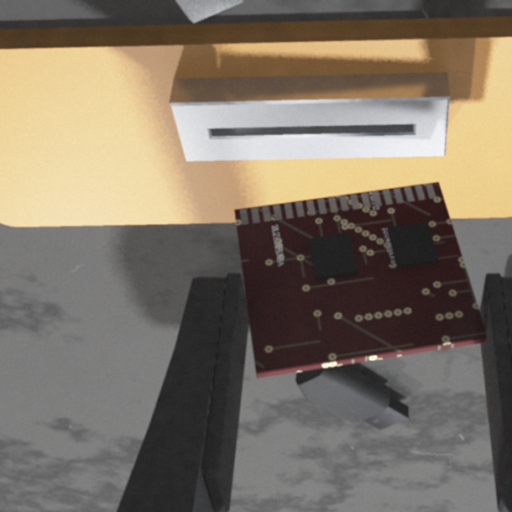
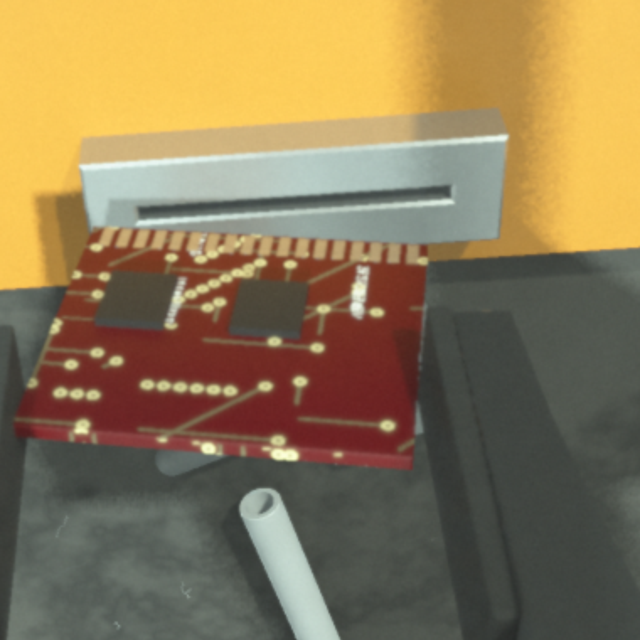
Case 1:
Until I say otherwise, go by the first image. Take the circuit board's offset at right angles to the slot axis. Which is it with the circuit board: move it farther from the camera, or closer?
Move it closer to the camera, 3.6 mm.
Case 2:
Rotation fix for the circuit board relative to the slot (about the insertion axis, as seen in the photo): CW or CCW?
CCW
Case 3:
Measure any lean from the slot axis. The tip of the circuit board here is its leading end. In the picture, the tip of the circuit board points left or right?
left
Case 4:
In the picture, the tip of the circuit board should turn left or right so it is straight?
right
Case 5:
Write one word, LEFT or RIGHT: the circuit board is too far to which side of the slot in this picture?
RIGHT
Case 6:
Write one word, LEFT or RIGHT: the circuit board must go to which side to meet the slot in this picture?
LEFT
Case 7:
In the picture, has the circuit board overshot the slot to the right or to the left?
It has overshot to the right.
